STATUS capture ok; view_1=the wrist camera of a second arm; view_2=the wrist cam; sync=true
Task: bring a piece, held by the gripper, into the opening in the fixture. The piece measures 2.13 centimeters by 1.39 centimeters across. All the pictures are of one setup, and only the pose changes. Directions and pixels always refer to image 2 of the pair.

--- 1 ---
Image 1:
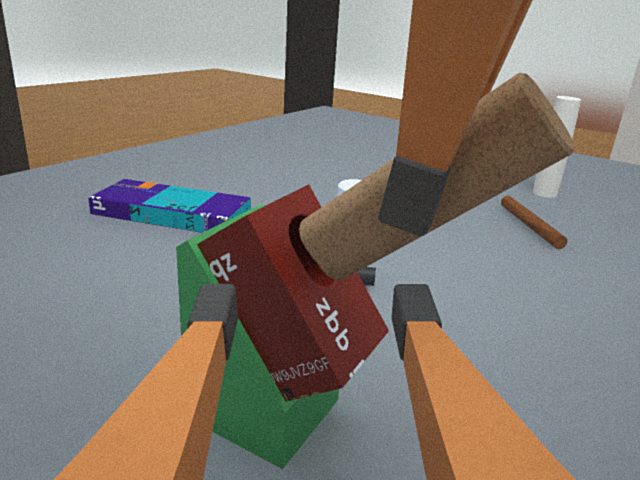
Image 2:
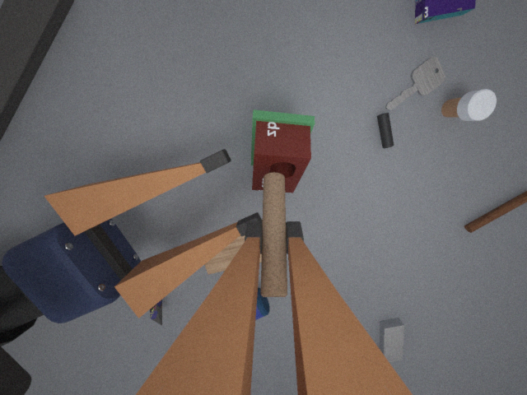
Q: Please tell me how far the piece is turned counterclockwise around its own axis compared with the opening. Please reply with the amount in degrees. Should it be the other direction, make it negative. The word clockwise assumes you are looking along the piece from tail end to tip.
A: 7
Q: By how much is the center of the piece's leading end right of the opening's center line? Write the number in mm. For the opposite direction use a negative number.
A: -5.3
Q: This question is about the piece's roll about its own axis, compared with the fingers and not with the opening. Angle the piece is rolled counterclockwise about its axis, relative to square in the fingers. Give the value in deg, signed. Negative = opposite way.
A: 0
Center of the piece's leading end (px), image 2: [274, 180]

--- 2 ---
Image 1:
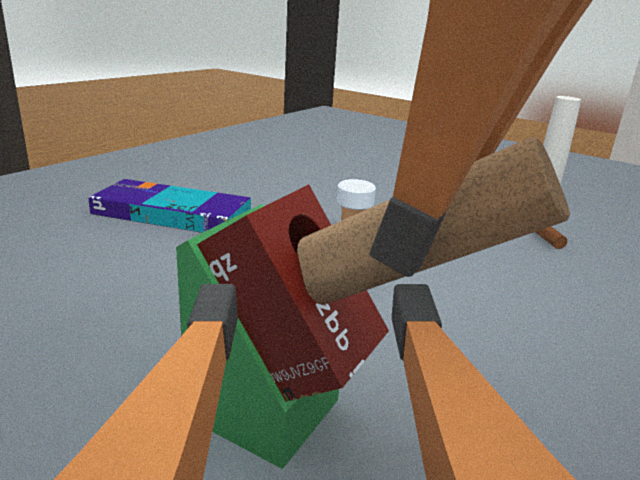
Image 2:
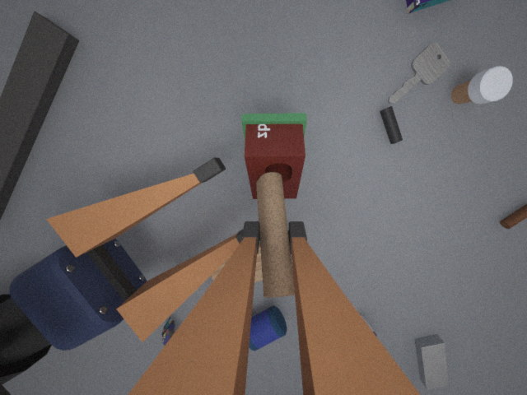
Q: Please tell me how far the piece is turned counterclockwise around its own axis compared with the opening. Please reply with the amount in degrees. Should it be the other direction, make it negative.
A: -24
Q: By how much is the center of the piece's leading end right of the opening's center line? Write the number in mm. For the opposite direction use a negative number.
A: -6.5
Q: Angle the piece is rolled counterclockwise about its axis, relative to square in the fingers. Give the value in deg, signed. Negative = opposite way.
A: -24
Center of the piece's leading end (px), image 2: [268, 179]

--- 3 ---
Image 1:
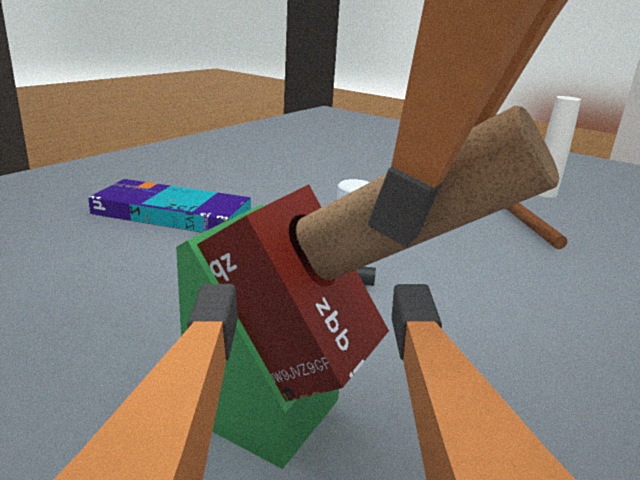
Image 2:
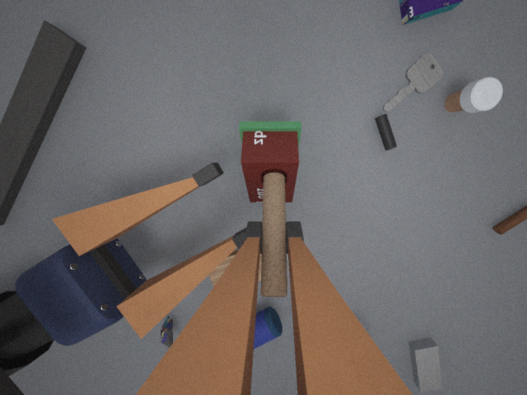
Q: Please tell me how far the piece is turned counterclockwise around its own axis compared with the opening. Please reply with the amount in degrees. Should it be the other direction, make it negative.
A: 0
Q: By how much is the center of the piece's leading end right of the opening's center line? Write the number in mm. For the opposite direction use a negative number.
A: 0.0
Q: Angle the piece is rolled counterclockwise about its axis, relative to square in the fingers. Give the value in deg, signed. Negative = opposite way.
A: 0
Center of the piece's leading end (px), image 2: [274, 180]

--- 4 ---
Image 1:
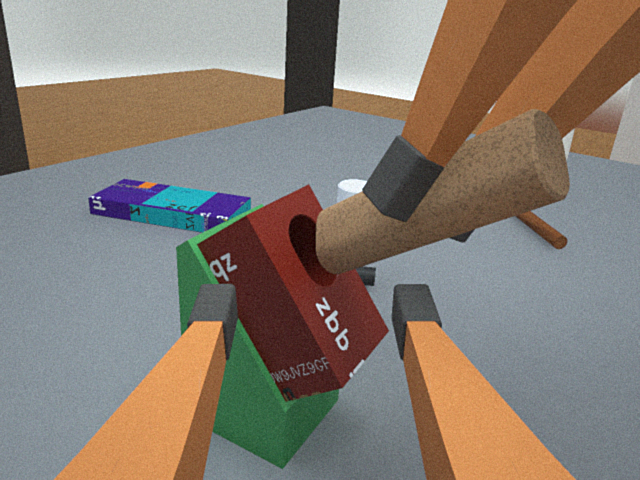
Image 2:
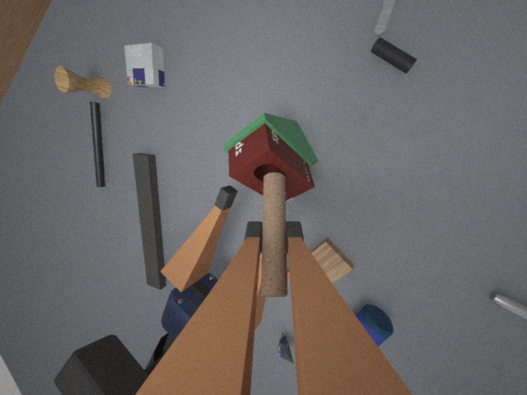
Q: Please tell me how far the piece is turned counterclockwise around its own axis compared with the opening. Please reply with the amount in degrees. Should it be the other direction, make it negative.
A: -39
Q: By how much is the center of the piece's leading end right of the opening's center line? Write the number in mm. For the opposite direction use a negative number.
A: 2.2
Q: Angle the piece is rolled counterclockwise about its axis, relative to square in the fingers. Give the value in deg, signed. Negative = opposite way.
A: -2
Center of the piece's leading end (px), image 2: [274, 180]

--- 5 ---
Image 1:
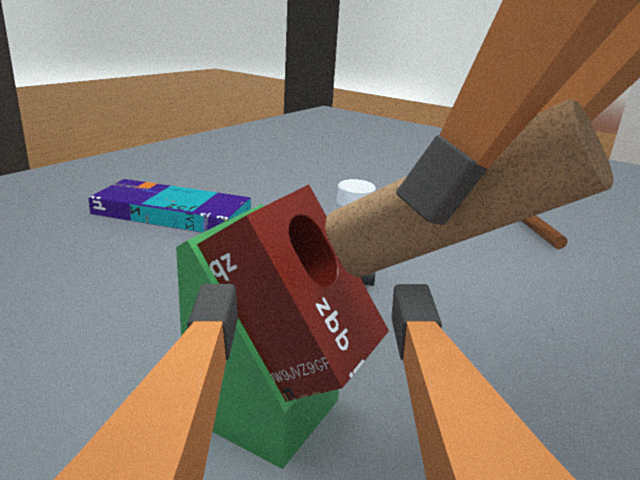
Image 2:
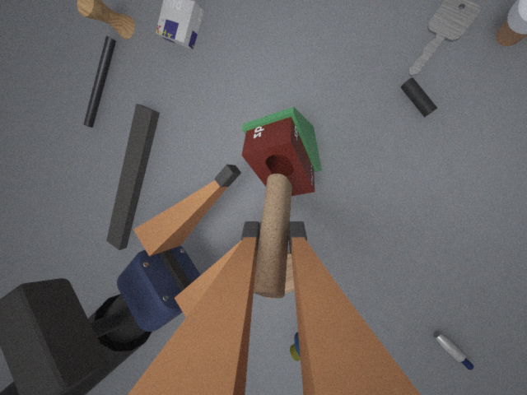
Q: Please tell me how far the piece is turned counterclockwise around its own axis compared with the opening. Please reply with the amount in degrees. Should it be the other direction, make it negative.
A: 0
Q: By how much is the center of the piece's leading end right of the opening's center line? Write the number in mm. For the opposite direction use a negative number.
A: 0.7
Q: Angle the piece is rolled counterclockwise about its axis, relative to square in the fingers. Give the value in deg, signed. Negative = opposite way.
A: 23
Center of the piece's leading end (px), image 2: [280, 182]

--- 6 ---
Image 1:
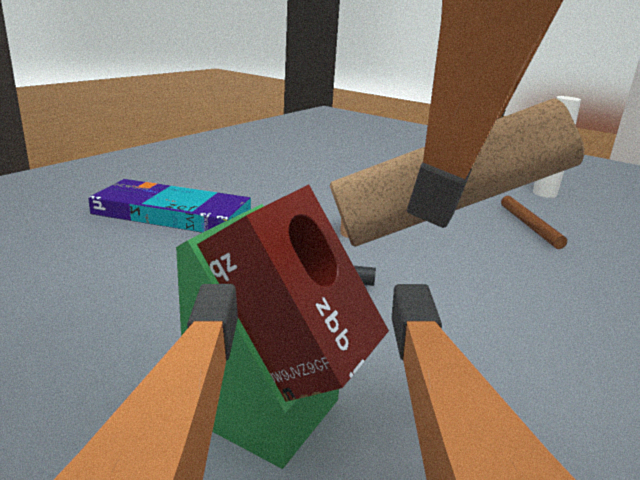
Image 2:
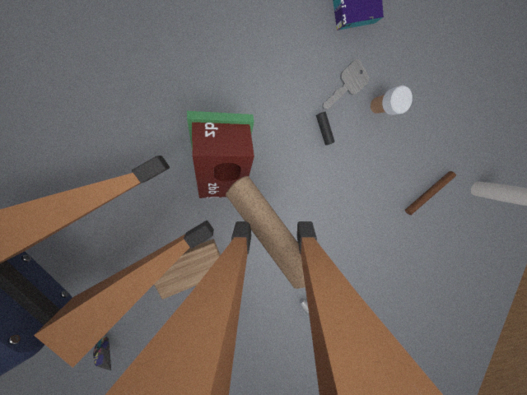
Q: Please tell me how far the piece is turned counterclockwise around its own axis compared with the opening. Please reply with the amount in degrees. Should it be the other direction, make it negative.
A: -16
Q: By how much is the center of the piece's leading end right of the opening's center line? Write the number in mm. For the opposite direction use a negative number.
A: 5.0
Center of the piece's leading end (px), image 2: [236, 185]
